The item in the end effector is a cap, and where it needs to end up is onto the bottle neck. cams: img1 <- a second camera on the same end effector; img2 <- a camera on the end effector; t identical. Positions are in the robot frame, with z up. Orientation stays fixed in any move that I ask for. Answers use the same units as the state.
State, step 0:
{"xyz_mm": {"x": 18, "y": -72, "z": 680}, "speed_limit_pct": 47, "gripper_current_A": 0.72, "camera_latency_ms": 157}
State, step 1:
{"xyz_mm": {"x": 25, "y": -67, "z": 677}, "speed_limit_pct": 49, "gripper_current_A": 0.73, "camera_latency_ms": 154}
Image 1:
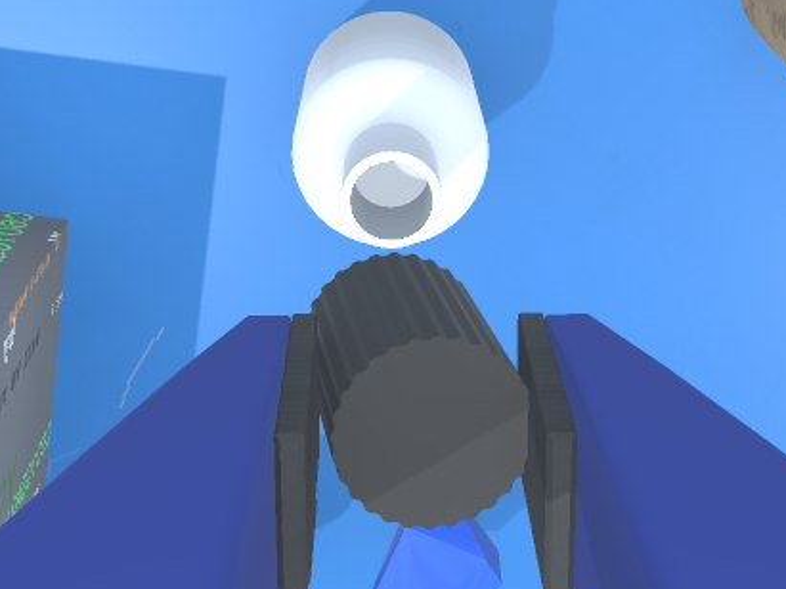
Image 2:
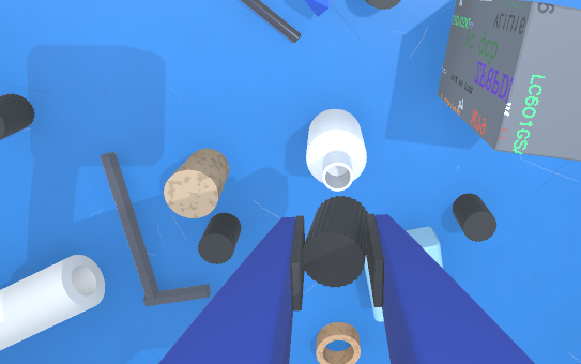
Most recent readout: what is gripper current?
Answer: 0.73 A

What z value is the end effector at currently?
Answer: 677 mm

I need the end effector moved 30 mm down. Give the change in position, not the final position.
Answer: {"x": 0, "y": 0, "z": -30}
